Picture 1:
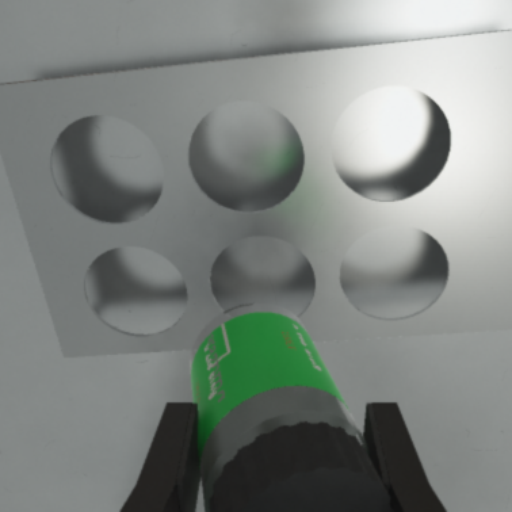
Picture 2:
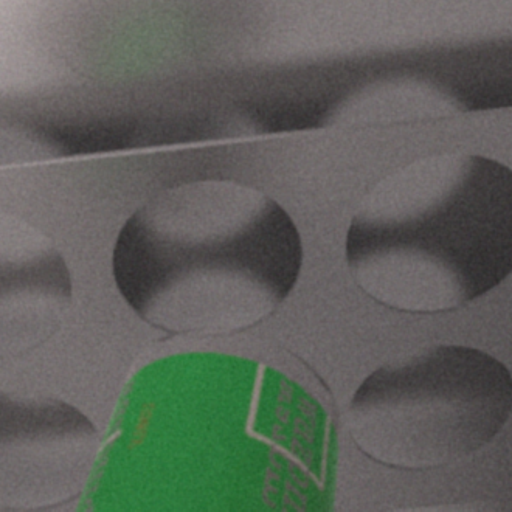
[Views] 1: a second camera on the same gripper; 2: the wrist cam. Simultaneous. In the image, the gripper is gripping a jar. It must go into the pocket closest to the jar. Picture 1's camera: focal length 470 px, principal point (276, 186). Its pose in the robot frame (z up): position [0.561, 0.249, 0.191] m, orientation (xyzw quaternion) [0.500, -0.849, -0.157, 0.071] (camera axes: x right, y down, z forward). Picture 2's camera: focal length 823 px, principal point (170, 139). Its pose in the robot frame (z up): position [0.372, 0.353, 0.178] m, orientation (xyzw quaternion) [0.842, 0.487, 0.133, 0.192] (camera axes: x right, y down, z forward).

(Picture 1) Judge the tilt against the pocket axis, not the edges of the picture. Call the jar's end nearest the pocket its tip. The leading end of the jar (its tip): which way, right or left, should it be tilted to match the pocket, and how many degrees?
Right, 15°
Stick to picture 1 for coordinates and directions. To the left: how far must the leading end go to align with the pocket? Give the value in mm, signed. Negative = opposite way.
-1.1
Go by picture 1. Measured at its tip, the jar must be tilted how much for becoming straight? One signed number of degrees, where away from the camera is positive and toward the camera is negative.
-6°
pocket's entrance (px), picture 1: (262, 284)
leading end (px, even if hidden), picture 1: (250, 353)
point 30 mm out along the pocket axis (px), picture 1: (256, 329)
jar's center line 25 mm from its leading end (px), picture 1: (266, 407)
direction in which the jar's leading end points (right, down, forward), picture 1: [-0.24, -0.27, 0.93]
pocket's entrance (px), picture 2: (207, 263)
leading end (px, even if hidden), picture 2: (232, 402)
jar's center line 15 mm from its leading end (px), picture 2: (216, 469)
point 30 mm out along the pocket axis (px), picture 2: (219, 352)
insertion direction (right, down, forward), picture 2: [-0.04, -0.45, 0.89]
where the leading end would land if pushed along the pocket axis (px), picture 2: (212, 264)
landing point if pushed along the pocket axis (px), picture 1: (259, 283)
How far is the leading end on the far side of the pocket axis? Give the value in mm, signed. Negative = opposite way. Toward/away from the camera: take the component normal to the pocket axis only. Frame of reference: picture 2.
0.3
